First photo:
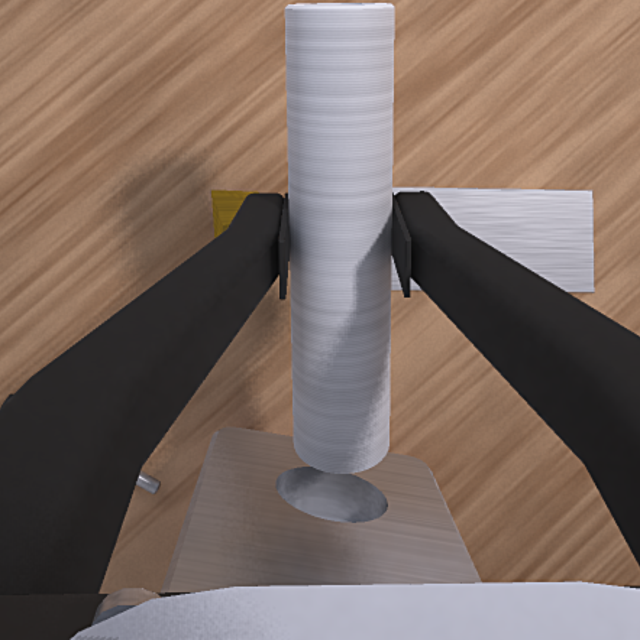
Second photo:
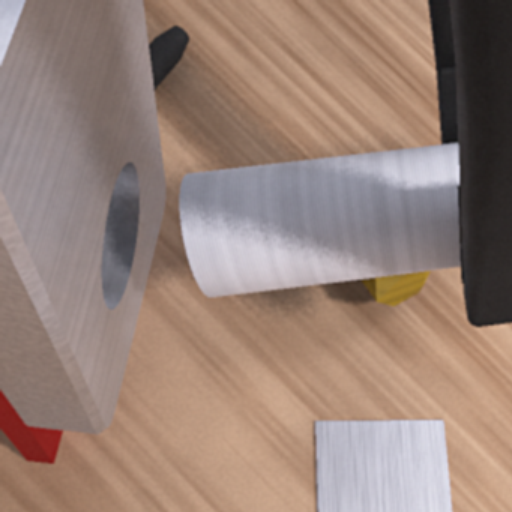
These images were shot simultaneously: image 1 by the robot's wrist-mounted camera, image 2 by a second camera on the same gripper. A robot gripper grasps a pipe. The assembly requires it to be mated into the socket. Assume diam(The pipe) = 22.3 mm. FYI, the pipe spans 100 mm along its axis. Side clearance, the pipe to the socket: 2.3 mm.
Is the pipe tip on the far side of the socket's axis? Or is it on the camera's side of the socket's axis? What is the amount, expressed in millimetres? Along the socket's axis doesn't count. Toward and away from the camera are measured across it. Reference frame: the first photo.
5 mm to the camera's side
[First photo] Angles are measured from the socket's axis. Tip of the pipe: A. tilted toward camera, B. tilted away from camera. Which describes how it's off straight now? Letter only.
B
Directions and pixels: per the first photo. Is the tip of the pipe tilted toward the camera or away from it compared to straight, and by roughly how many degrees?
Away from the camera, 17°
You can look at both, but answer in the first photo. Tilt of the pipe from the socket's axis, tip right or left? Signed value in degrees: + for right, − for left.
+8
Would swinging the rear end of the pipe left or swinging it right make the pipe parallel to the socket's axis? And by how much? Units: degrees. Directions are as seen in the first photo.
8° right
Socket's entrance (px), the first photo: (331, 492)
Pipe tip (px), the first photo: (341, 440)
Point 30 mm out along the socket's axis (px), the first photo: (352, 364)
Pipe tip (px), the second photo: (201, 236)
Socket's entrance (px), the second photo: (122, 236)
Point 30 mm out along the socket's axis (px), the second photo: (289, 266)
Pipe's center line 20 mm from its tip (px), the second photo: (311, 223)
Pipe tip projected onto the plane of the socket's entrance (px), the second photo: (119, 221)
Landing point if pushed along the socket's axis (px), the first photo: (331, 501)
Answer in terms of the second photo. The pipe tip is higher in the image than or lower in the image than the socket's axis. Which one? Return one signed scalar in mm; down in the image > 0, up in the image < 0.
-3
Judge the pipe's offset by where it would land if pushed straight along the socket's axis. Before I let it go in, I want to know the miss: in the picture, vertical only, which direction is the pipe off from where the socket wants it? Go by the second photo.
Up
